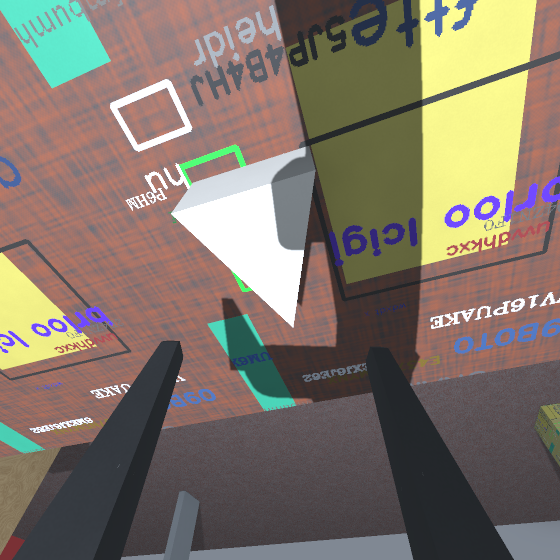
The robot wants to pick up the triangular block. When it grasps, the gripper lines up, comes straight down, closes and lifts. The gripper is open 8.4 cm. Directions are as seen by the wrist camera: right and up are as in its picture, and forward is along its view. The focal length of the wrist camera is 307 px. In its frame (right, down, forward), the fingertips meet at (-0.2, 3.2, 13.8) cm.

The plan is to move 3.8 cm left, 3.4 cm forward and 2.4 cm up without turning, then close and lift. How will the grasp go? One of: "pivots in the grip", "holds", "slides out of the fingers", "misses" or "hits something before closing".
hits something before closing
